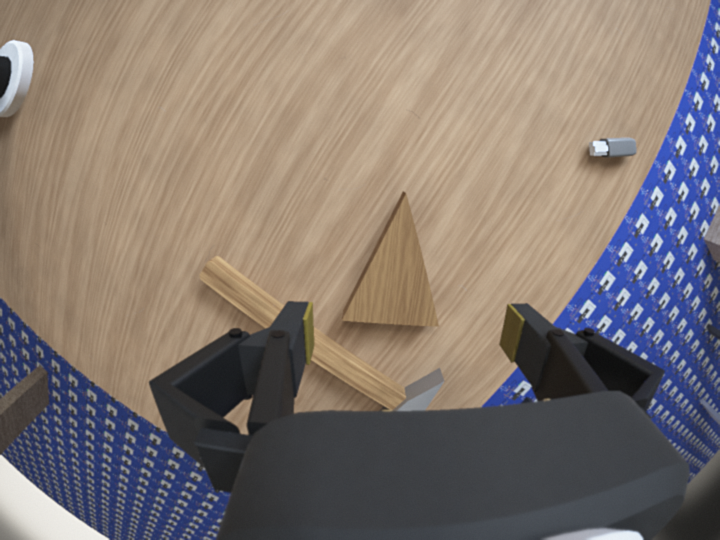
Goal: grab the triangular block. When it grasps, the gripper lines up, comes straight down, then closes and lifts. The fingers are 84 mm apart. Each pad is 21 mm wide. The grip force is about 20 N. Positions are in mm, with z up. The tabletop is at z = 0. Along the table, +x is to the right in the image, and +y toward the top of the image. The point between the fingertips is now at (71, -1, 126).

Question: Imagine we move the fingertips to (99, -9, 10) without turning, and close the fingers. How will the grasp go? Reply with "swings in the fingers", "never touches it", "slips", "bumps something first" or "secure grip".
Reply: bumps something first

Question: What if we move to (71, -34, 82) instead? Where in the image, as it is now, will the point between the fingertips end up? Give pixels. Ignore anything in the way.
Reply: (398, 340)

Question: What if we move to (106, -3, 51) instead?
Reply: (449, 273)

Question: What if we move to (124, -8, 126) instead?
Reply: (521, 336)

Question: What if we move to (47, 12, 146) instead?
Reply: (353, 319)

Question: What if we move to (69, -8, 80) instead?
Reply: (396, 299)

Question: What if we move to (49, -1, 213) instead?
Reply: (359, 509)

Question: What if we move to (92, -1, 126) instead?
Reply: (460, 324)
